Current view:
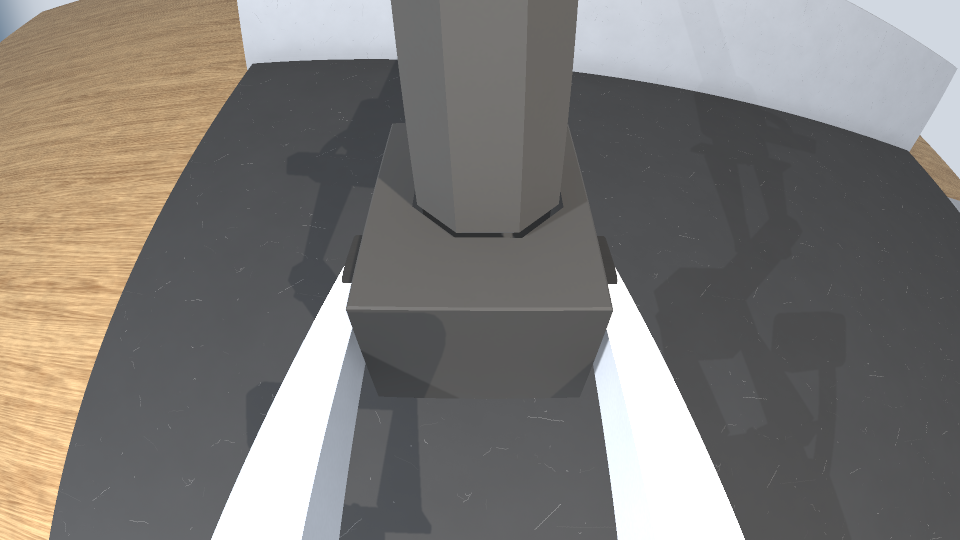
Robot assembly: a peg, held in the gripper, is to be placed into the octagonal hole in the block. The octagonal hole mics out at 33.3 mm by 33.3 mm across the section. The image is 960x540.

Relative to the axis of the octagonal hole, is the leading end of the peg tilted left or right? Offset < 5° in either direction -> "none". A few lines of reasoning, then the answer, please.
Leading end at [488, 190]
30 mm back along its center line: [486, 66]
If it were straight, that would be at [490, 66]
The difference has a component of 4.0 px left
At about 5.38 px/mm, that's 4.0 / 5.38 = 0.7 mm
Its rear end leans asin(0.7 / 30) = 1° that way, so its leading end points right
=> none
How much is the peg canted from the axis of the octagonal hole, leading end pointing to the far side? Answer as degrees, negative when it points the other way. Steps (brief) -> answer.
If it were straight, the peg would be seen about 51° from end-on
It's seen about 52° from end-on
Its rear end leans 52 - 51 = 1° to the far side, so its leading end points to the near side
=> -1
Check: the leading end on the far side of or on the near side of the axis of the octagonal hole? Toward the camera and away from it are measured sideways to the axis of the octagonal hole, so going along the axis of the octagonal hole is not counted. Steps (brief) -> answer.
Leading end at [488, 190], octagonal hole at [487, 186]
Gap along the axis ≈ 0.9 mm
Pushed straight in, it lands at [487, 193]
Its miss has a component of 6.5 px to the near side
Scale that way ≈ 2.76 px/mm
Offset = 6.5 / 2.76 = 2.4 mm
=> Near side
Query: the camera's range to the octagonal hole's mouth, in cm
10.9 cm
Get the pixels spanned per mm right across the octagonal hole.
4.4
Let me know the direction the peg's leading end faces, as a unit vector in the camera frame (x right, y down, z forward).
[0.02, 0.66, 0.75]
